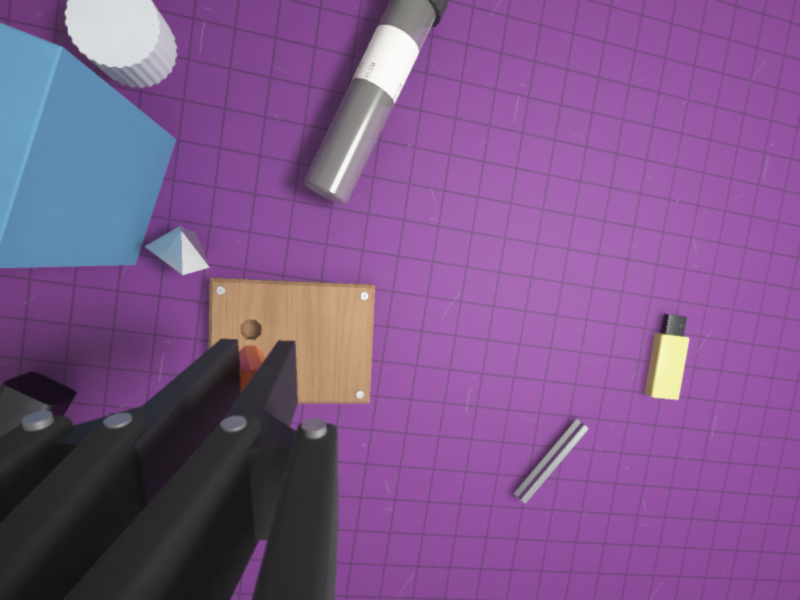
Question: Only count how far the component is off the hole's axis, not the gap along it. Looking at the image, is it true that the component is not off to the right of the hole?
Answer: No
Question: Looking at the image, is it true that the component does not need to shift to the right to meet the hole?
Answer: Yes
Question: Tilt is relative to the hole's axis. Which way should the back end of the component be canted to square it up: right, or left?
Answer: It should be canted left.
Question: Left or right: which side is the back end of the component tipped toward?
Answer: Right
